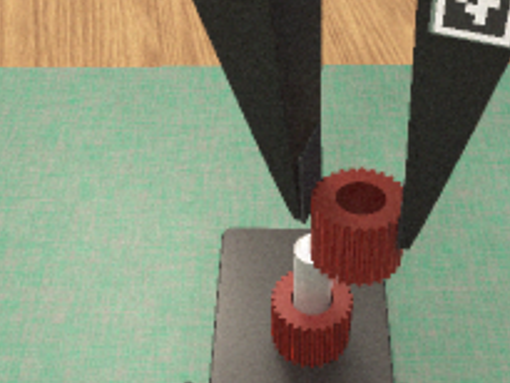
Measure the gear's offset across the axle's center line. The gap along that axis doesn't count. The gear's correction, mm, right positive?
-13.7 mm
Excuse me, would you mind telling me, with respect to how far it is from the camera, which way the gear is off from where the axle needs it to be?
Too near the camera
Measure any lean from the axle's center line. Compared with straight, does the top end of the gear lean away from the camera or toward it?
away
